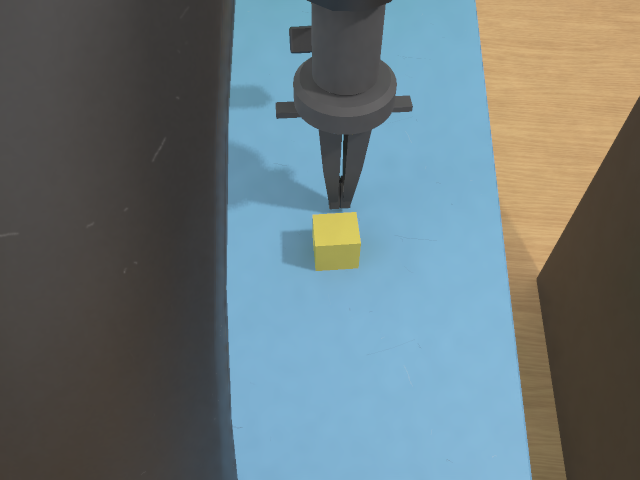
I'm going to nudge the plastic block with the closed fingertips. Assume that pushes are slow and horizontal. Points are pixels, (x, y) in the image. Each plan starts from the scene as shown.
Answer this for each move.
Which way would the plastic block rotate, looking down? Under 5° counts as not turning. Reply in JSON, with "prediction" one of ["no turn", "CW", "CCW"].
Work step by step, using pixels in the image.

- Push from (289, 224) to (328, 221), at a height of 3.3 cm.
Center of mass: (335, 241)
Looking along the push, its line passes 1.3 cm left of the center of mass.
Pushing on the left turns it clockwise.
Answer: {"prediction": "CW"}

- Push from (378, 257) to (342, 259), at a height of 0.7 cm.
Center of mass: (335, 241)
Looking along the push, its line passes 1.1 cm left of the center of mass.
Pushing on the left turns it clockwise.
Answer: {"prediction": "CW"}

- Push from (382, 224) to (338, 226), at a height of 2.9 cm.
Center of mass: (335, 241)
Looking along the push, its line passes 0.9 cm right of the center of mass.
Pushing on the right turns it counterclockwise.
Answer: {"prediction": "CCW"}

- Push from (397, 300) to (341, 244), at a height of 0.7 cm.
Center of mass: (335, 241)
Looking along the push, its line passes 0.8 cm right of the center of mass.
Pushing on the right turns it counterclockwise.
Answer: {"prediction": "CCW"}

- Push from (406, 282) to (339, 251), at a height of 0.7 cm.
Center of mass: (335, 241)
The line of the push goes through the center of mass.
The fingertip meets that side 34° from head-on, so it slides along it, and the force ends up left of the center of mass.
That turns it clockwise.
Answer: {"prediction": "CW"}
